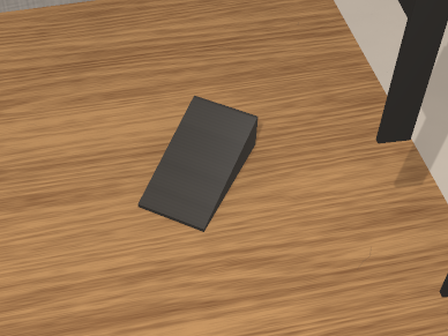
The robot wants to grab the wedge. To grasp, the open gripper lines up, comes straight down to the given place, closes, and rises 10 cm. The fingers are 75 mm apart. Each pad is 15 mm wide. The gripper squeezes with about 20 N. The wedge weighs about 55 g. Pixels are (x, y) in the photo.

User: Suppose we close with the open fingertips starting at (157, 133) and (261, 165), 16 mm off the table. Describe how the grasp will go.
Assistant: It's held firmly, and lifts cleanly.
